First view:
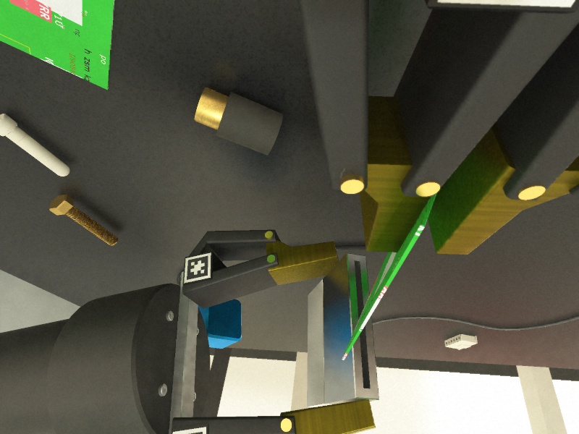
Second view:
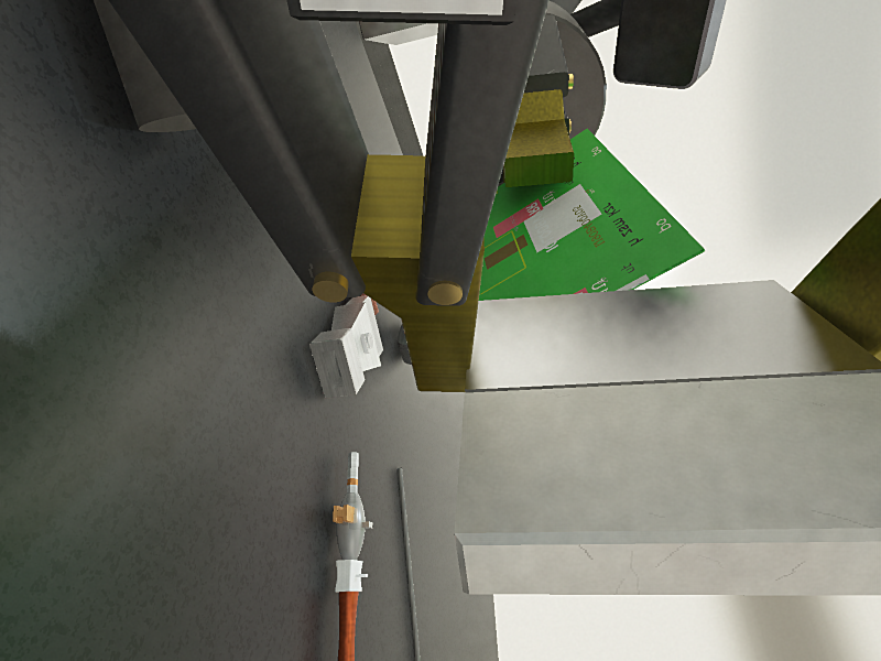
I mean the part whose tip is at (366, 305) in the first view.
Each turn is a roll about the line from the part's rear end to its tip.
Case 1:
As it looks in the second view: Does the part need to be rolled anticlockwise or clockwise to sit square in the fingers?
Clockwise
